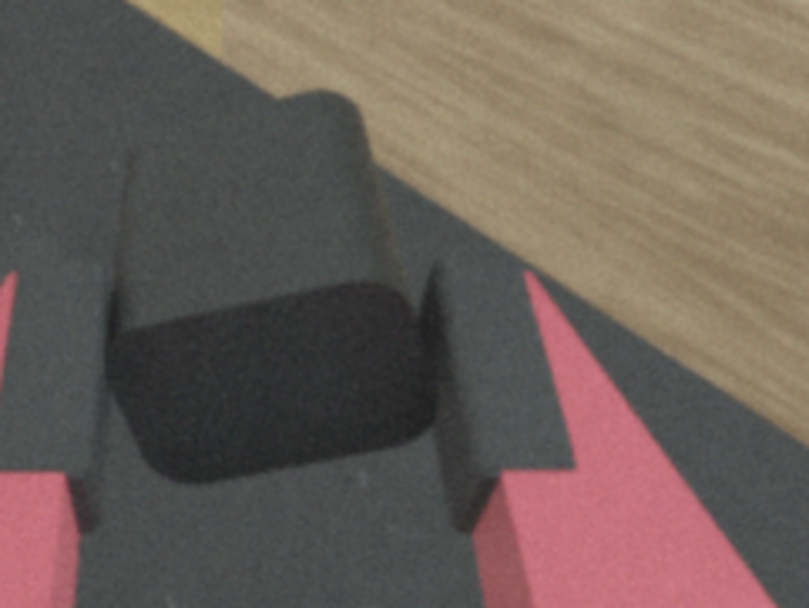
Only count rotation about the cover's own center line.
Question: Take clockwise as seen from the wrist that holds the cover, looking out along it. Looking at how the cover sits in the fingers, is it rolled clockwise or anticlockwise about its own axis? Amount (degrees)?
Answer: Anticlockwise, 16 deg
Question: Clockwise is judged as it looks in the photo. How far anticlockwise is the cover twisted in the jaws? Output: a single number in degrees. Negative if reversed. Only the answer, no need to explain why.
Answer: 16
